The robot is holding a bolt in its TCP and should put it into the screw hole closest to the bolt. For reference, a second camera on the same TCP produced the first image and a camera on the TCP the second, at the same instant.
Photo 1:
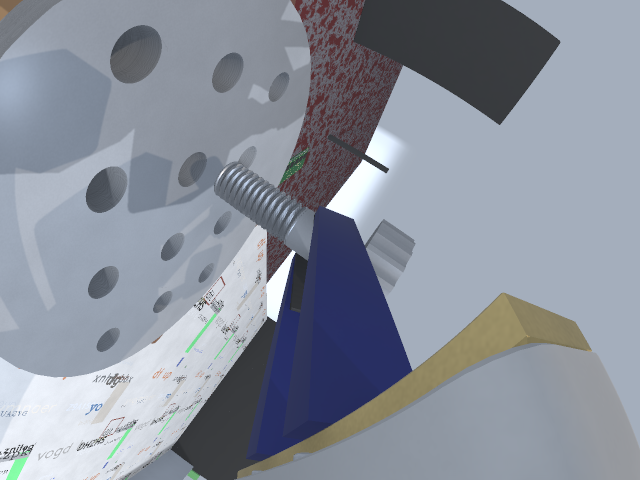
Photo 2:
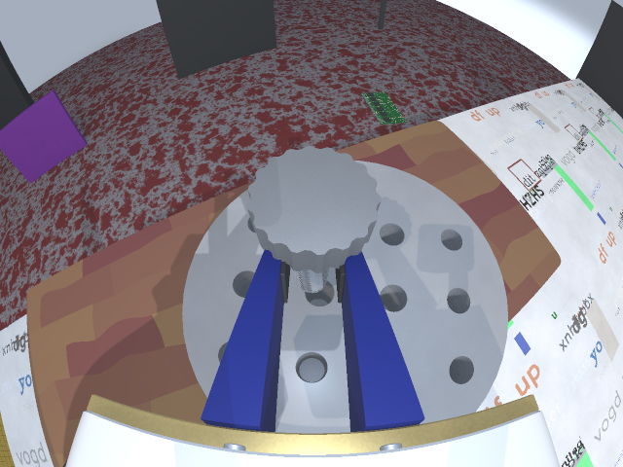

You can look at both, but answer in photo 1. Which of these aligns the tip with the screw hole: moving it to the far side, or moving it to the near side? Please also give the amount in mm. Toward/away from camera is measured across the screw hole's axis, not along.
1.0 mm to the far side
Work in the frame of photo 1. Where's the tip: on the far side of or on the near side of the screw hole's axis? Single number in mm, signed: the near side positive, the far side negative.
1.0
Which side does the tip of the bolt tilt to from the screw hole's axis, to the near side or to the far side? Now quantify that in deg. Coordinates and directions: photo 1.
0°
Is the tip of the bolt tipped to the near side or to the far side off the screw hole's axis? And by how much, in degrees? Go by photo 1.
0°
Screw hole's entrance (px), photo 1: [192, 169]
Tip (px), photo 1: [227, 178]
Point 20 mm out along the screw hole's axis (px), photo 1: [219, 188]
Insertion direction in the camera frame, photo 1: [-0.83, -0.54, 0.12]
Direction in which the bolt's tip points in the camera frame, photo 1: [-0.82, -0.56, 0.12]
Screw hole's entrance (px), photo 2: [319, 292]
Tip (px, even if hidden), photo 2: [311, 278]
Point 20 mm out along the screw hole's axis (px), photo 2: [320, 282]
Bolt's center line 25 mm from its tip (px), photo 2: [311, 263]
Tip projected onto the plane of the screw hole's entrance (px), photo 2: [311, 288]
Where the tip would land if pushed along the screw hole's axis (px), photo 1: [198, 159]
